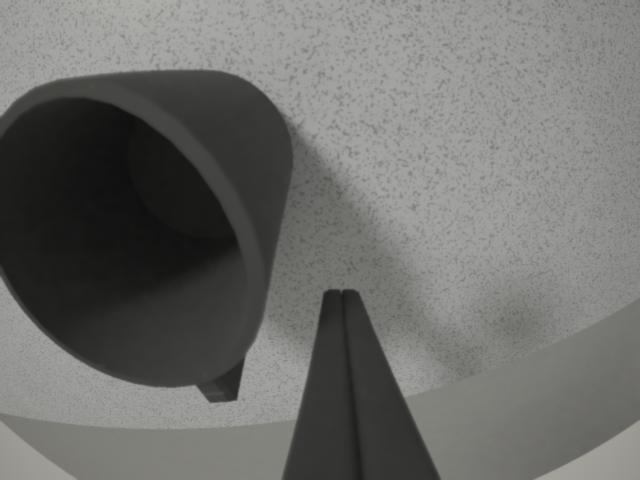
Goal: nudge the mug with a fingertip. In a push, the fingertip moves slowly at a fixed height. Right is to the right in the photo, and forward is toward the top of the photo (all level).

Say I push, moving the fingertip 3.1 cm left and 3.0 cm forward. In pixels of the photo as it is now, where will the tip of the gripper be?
[239, 214]

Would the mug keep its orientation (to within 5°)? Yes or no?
No
